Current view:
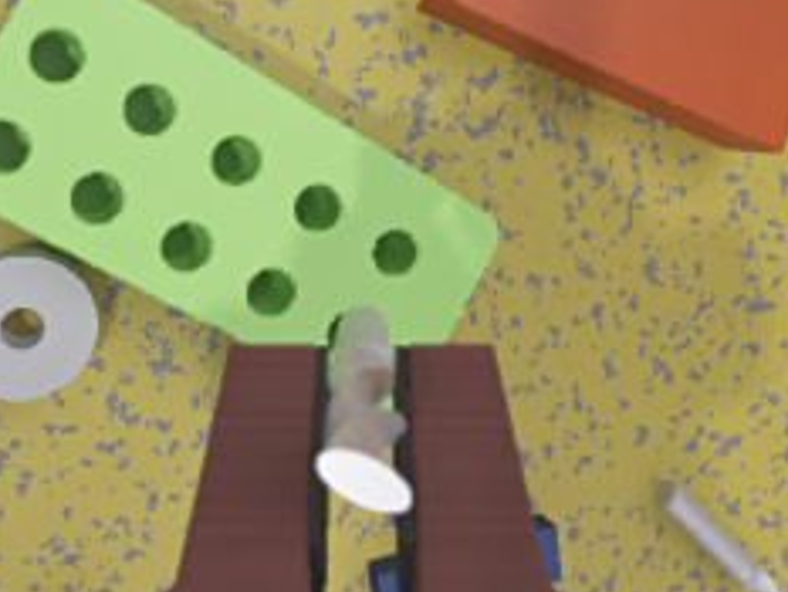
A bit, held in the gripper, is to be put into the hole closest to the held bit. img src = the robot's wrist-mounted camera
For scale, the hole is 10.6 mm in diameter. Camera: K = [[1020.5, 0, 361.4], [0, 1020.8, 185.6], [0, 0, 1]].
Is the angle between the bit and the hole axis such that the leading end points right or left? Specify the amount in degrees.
19 deg right

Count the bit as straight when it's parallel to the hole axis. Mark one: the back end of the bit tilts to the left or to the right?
left

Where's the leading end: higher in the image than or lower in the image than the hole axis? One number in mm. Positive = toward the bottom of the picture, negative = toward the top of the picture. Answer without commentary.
-3

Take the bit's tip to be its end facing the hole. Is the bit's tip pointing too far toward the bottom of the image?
Yes

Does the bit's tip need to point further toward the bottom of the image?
No

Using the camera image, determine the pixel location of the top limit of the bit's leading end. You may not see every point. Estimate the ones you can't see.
[363, 309]

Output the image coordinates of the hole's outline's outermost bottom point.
[271, 317]

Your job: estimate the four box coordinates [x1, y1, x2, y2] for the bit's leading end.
[343, 309, 383, 349]

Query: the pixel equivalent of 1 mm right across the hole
4.5

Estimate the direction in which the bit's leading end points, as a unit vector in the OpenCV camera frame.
[0.00, -0.01, 1.00]

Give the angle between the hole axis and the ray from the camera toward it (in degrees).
17

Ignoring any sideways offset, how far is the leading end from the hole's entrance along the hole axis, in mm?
52 mm

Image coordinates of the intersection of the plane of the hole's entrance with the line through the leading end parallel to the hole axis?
[286, 278]

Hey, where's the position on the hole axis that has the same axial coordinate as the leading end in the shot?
[344, 348]
